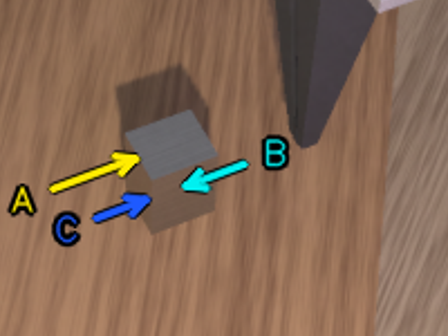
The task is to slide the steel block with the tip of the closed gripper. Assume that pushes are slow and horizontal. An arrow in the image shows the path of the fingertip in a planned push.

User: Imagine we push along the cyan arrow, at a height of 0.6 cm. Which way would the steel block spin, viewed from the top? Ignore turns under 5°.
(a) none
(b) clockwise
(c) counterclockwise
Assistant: a
